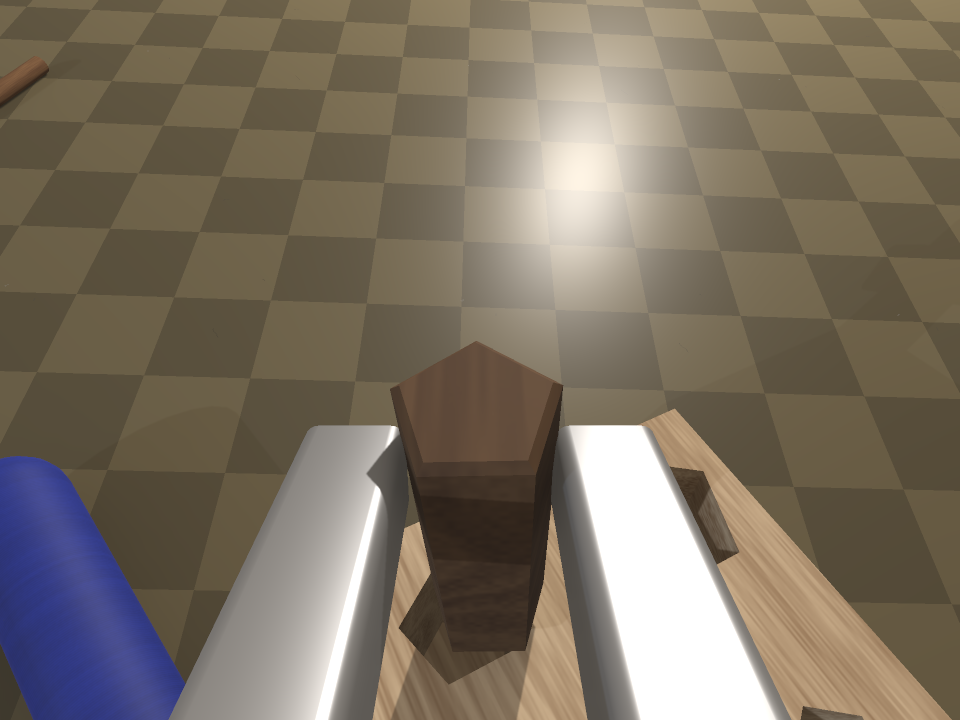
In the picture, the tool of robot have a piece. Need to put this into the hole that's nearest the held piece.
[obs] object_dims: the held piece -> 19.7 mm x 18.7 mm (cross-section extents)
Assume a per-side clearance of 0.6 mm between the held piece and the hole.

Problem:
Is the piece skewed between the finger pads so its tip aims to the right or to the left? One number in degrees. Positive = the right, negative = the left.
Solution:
1.9
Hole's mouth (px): (460, 618)
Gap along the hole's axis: 3 mm
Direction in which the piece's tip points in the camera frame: [0.03, 0.66, 0.75]
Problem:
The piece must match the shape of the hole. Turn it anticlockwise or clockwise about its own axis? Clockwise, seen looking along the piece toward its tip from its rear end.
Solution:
Anticlockwise
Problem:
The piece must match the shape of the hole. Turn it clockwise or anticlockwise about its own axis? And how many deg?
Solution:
Anticlockwise, 26.6°
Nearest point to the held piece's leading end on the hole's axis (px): (460, 612)
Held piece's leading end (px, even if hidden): (488, 603)
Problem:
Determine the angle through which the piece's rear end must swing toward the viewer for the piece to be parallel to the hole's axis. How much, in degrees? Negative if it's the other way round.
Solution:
-1.1
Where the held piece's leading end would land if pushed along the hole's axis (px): (488, 609)
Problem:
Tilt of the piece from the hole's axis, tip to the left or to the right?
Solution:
Right
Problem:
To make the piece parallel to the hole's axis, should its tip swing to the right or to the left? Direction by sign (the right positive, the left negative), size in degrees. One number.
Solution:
-1.8
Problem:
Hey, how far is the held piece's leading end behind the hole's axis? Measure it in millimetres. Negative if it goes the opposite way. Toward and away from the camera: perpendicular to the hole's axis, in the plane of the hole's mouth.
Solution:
1
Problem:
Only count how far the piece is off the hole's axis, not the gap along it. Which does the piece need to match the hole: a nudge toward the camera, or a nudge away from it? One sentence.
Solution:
It needs a nudge toward the camera.
